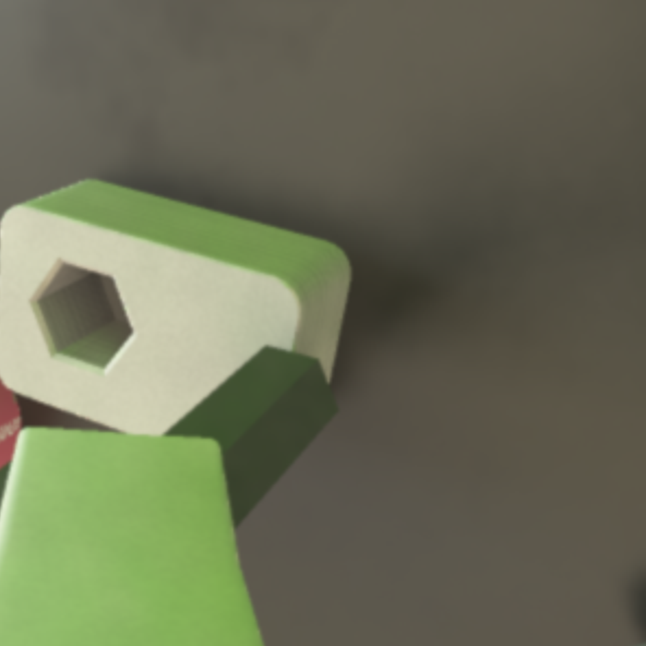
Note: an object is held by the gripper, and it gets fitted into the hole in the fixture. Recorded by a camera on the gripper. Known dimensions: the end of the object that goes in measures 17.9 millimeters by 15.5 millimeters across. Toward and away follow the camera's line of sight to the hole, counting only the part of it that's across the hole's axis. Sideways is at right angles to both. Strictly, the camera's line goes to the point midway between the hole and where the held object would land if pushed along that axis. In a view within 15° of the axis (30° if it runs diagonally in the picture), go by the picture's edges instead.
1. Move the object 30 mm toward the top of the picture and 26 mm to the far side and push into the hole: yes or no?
No. Turn the object 2° clockwise, as seen from its rear end. Then make that move, and push it straight in.
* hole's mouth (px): (81, 317)
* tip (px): (286, 395)
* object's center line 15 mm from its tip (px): (248, 432)
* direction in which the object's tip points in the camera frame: [0.48, -0.39, 0.79]
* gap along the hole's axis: 2 mm
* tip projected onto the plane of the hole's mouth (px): (290, 391)
